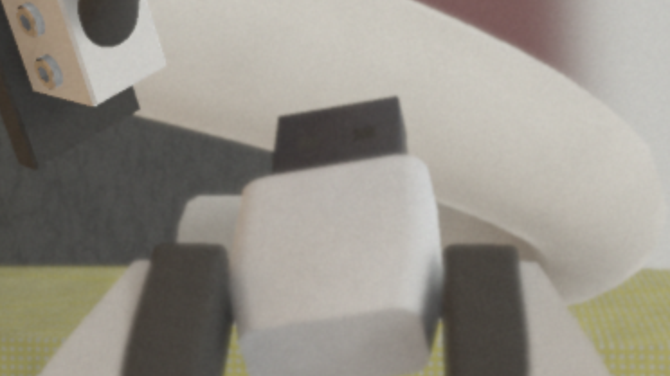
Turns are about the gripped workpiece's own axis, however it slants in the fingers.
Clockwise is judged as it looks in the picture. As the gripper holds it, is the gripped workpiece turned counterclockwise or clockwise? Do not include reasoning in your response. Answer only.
counterclockwise
